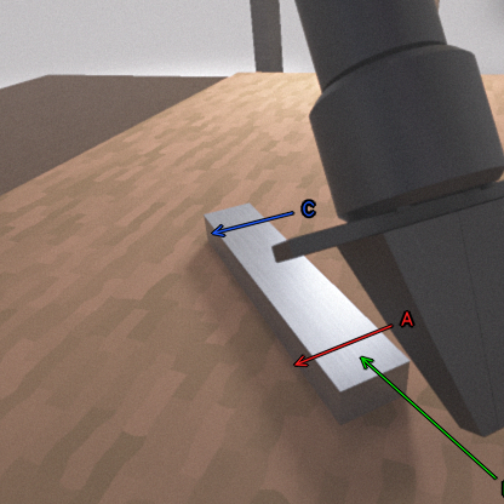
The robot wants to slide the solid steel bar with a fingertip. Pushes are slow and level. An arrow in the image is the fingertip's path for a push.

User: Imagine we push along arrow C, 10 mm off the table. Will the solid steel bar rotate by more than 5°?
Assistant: Yes.
